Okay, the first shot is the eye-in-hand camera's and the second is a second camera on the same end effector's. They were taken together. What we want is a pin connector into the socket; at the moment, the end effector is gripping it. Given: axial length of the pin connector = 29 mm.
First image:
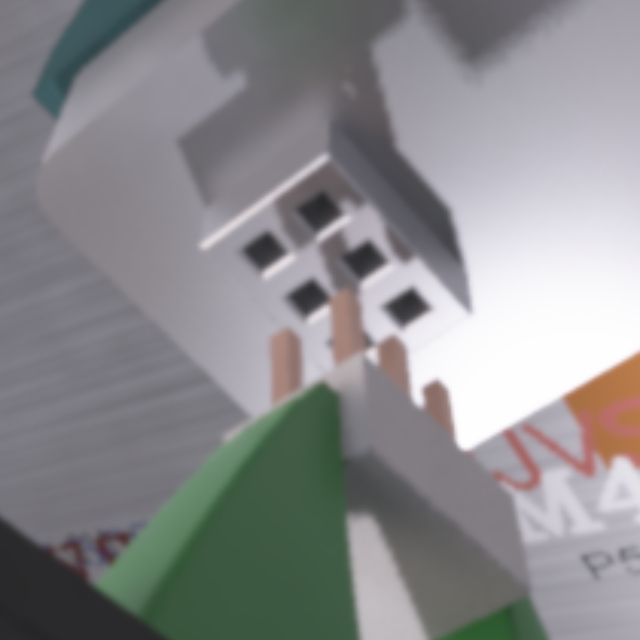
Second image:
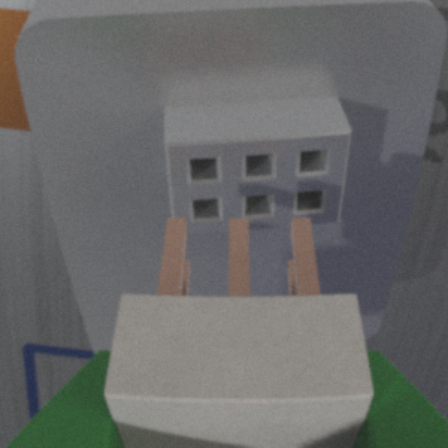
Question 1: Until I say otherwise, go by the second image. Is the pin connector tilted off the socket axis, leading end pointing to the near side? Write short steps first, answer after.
Leading end at [238, 246]
20 mm back along its center line: [238, 372]
If it were straight, that would be at [257, 373]
The difference has a component of 3.1 px to the near side
At about 4.34 px/mm, that's 3.1 / 4.34 = 0.7 mm
Its rear end leans asin(0.7 / 20) = 2° that way, so its leading end points to the far side
Answer: no
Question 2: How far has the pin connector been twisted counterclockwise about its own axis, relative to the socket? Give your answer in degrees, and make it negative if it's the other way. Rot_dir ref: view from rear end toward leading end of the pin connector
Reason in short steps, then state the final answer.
Across its leading end, its midline runs from [170, 245] to [307, 245]
Matched to the socket, that would run from [170, 245] to [307, 245]
So it's rolled about 0°
Answer: 0
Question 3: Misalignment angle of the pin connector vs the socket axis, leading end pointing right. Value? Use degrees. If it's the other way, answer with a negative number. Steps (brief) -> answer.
Leading end at [238, 246]
20 mm back along its center line: [238, 372]
If it were straight, that would be at [257, 373]
The difference has a component of 18.0 px left
At about 9.02 px/mm, that's 18.0 / 9.02 = 2.0 mm
Its rear end leans asin(2.0 / 20) = 6° that way, so its leading end points right
Answer: 6
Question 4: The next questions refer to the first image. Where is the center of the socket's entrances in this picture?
[337, 282]
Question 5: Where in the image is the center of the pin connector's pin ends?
[361, 363]
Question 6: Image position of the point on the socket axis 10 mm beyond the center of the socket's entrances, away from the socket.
[337, 331]
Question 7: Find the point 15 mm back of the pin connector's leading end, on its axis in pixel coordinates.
[370, 460]
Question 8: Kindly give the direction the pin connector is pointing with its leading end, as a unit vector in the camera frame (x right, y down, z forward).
[0.05, -0.64, 0.77]
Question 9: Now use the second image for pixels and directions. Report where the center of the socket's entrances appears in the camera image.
[259, 187]
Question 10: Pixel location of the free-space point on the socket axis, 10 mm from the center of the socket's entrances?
[268, 236]
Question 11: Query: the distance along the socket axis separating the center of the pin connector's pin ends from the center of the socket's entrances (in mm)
11.4
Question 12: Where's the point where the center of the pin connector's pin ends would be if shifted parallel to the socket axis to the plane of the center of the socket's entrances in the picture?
[230, 190]
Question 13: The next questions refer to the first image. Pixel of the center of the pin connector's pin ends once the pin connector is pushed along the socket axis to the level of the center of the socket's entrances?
[360, 306]
